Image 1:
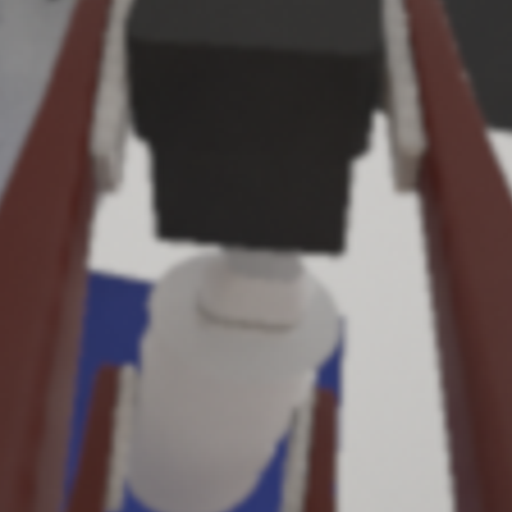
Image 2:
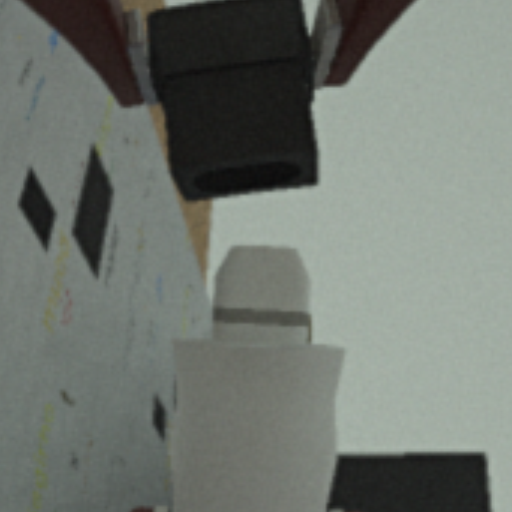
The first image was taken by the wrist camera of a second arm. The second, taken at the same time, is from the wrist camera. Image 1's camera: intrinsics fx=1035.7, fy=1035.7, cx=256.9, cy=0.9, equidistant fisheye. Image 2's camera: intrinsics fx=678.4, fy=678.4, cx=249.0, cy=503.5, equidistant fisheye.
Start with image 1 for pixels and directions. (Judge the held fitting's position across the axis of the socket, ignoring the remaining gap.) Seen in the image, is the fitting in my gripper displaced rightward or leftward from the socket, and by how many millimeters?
Rightward, 1.3 mm
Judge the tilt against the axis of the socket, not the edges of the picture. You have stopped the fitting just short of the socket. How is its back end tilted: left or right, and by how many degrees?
Left, 9°
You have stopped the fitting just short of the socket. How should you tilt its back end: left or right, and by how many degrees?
Right, 9°
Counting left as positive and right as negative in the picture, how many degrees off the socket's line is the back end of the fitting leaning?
9°
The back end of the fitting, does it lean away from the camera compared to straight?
Yes
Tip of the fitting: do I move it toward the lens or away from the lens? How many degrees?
Away from the lens, 13°
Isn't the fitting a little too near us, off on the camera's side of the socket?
No
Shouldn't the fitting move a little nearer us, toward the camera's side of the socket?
Yes
